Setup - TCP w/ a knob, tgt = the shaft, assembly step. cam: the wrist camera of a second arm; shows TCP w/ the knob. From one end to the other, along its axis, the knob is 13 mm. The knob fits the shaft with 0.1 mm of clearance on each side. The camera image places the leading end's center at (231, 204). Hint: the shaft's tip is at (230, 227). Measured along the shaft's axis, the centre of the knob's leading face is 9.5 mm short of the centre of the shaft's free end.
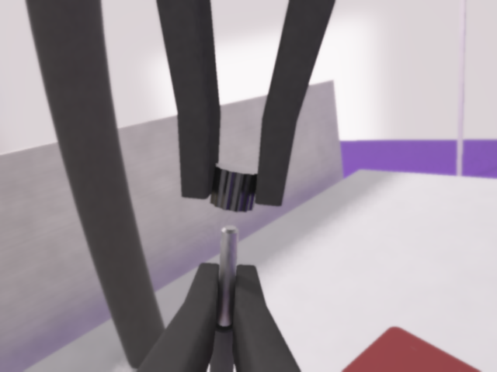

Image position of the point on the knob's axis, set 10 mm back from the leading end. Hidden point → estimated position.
(236, 177)
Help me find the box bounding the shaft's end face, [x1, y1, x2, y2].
[224, 225, 236, 229]
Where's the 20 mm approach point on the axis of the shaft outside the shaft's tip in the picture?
(233, 174)
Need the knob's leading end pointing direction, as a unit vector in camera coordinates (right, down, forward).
[-0.17, 0.96, 0.23]
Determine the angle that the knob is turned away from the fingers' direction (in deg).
6
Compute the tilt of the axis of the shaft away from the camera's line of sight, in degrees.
68
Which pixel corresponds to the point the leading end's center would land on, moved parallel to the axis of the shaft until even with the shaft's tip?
(230, 229)
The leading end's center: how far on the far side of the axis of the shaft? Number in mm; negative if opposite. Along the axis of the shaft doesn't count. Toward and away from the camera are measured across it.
-2.1
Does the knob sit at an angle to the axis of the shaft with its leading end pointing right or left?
Left
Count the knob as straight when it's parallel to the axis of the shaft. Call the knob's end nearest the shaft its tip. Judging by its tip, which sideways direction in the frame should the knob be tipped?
Right
